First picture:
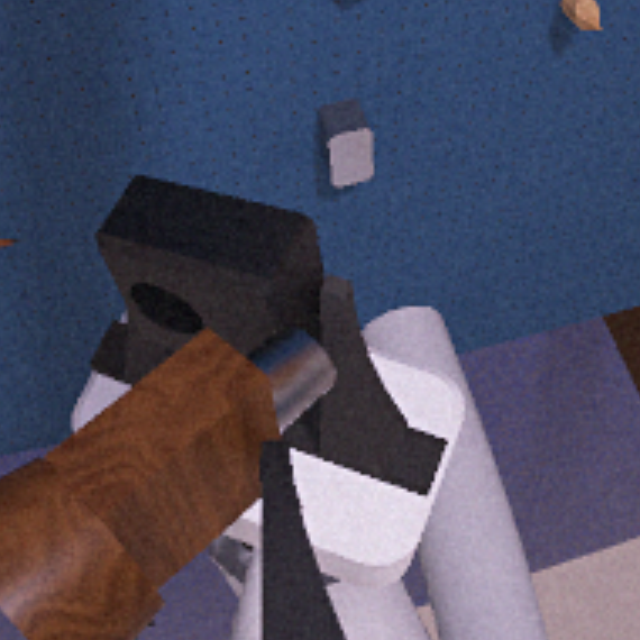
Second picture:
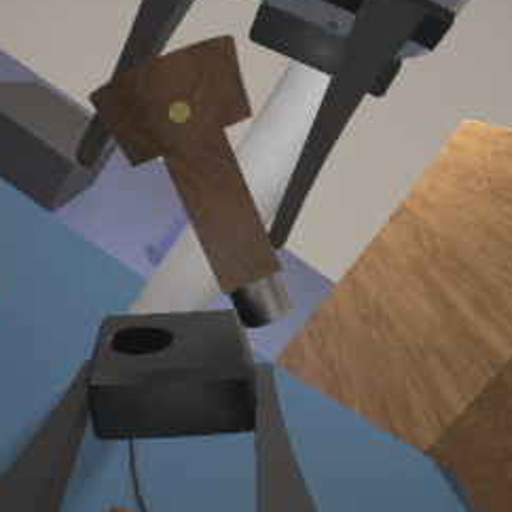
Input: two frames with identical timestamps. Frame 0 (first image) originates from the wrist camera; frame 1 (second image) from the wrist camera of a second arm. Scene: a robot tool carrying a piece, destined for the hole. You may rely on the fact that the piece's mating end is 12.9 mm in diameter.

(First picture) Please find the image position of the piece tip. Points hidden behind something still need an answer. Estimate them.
(308,354)

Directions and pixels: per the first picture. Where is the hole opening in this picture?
(165,310)

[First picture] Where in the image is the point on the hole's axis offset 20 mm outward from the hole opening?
(112,401)

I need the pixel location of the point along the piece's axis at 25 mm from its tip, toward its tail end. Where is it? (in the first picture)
(194,452)

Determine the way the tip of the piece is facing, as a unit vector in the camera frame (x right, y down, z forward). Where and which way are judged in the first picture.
[0.72, -0.56, 0.42]

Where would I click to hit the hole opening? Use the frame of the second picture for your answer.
(141,339)

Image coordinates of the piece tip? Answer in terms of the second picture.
(267,314)

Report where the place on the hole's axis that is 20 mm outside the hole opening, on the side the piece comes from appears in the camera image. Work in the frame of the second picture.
(133,256)

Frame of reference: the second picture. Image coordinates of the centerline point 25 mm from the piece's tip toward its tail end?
(225,218)

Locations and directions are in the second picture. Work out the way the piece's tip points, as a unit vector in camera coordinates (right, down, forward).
[0.38, 0.90, 0.23]

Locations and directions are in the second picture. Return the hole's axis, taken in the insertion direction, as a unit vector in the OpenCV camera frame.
[0.01, 0.96, 0.29]

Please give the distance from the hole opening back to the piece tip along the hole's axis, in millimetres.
2.4 mm

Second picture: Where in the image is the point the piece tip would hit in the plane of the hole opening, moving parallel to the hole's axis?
(267,324)

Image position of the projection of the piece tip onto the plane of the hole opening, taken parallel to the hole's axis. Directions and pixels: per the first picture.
(314,342)

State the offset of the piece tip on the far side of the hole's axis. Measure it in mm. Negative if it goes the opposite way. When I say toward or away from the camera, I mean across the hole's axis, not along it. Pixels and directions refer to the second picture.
5.1

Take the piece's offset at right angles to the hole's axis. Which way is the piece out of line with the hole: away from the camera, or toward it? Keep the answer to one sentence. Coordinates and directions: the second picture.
It is out of line away from the camera.

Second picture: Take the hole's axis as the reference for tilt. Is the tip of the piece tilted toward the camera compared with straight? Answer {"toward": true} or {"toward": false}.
{"toward": true}

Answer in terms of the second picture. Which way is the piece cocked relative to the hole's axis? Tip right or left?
right

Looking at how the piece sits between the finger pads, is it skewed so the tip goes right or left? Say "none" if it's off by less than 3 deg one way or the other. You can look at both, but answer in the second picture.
right

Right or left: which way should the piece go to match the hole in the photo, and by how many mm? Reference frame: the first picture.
Left, 25.1 mm

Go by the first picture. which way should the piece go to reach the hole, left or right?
left
